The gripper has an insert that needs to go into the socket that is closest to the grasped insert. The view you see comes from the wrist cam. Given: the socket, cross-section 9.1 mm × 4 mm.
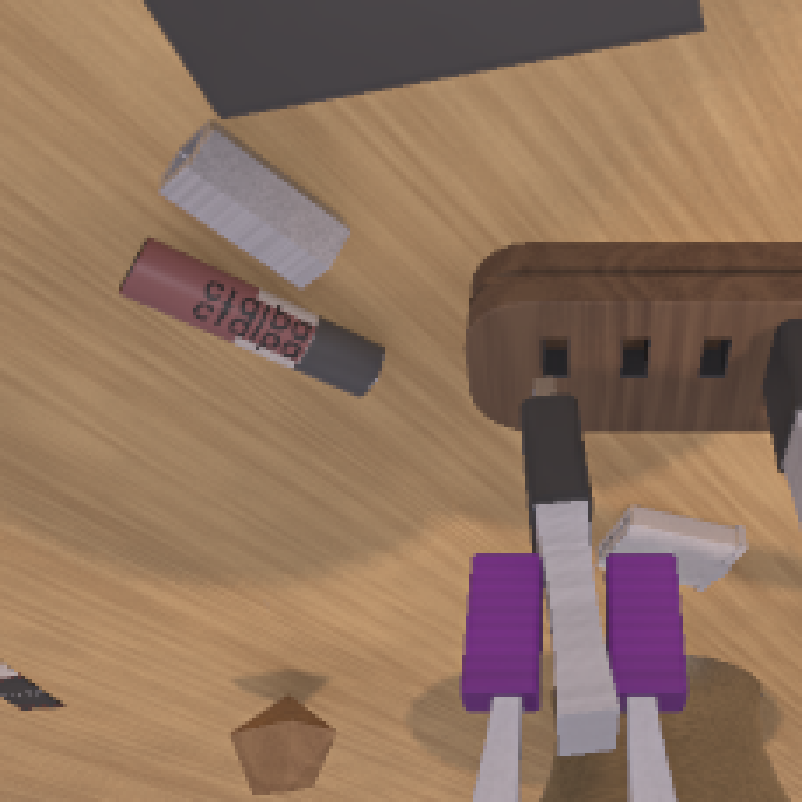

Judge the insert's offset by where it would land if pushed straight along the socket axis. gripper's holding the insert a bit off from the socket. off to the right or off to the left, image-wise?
to the left

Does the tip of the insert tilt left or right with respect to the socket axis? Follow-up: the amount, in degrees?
left, 7 degrees

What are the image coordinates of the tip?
(544, 393)

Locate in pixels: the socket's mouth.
(555, 358)

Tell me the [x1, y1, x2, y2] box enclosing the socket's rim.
[542, 339, 567, 376]

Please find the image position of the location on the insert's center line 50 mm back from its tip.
(585, 716)

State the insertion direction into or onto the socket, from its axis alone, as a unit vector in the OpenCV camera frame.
[0.00, -0.71, 0.70]

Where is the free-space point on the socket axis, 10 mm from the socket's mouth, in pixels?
(554, 406)

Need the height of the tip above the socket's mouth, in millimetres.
8.0 mm

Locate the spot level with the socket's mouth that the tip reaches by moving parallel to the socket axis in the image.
(545, 355)

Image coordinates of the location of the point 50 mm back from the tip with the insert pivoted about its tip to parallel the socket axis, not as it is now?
(534, 718)

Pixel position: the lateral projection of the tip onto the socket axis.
(554, 396)
